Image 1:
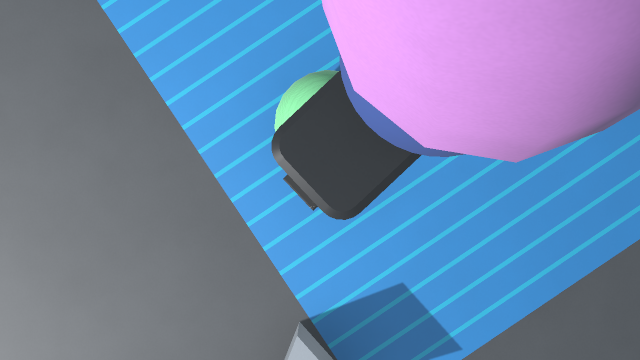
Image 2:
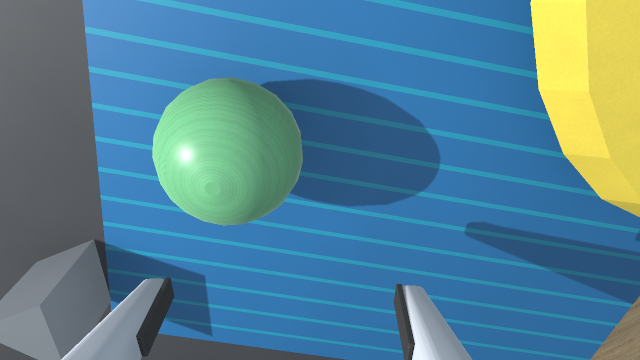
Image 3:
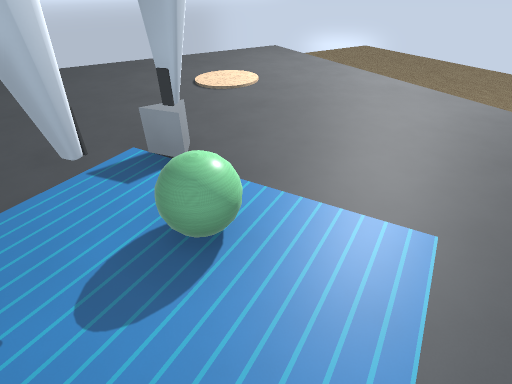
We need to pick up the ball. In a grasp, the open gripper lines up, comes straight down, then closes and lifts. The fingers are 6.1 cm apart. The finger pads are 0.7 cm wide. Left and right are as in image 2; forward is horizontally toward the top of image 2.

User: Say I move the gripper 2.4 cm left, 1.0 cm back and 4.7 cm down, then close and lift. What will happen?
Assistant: A finger catches its edge, and pushes it aside.

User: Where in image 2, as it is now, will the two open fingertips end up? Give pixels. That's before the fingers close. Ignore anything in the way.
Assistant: [156, 218] and [314, 222]

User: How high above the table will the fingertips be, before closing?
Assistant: 3.0 cm

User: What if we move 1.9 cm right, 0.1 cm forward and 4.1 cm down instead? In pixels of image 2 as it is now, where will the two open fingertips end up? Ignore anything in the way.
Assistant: [262, 202] and [432, 207]

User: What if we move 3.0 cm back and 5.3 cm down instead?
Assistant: [226, 250] and [370, 254]

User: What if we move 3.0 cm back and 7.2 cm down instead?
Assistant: [236, 224] and [366, 227]
